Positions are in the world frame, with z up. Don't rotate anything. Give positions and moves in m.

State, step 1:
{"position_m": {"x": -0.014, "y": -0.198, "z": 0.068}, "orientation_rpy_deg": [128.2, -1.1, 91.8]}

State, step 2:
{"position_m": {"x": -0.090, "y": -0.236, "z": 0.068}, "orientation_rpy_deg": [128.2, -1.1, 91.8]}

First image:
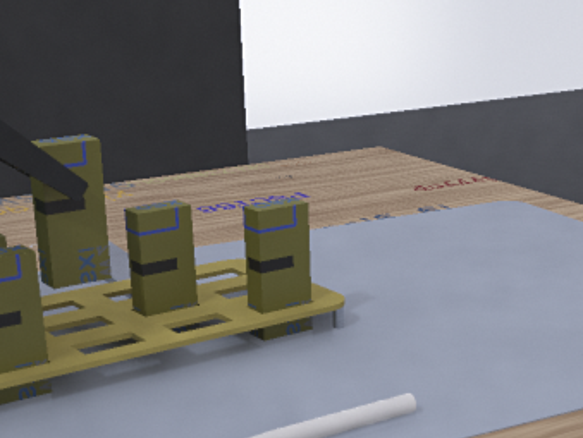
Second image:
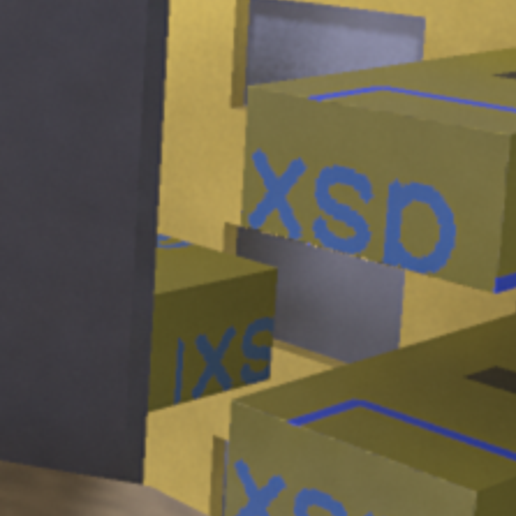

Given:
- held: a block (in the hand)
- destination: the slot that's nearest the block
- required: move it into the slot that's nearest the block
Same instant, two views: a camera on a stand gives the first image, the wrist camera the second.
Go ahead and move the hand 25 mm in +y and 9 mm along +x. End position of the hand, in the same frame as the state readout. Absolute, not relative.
{"x": -0.081, "y": -0.211, "z": 0.068}
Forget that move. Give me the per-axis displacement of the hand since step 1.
{"x": -0.076, "y": -0.038, "z": 0.000}
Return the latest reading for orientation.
[128.2, -1.1, 91.8]
